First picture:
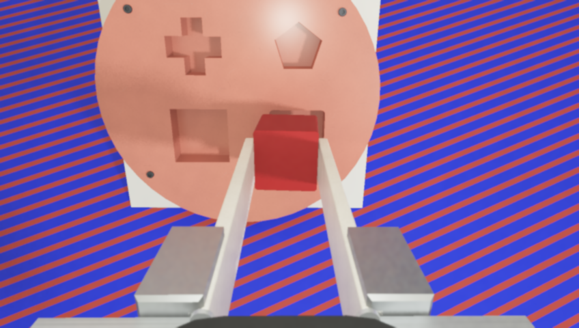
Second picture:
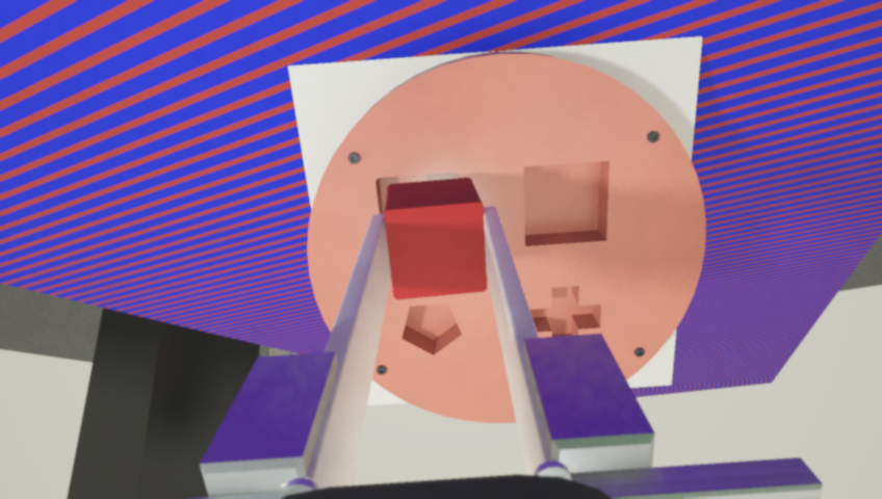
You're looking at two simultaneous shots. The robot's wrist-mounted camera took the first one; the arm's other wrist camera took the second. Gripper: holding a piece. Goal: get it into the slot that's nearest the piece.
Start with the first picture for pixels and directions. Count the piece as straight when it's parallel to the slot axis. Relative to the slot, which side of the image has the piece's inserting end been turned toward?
Right
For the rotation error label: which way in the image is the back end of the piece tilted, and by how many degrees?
Left, 3.2°
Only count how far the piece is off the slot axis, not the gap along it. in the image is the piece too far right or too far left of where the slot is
too far left
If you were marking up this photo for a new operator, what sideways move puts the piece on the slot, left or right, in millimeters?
Right, 5.1 mm
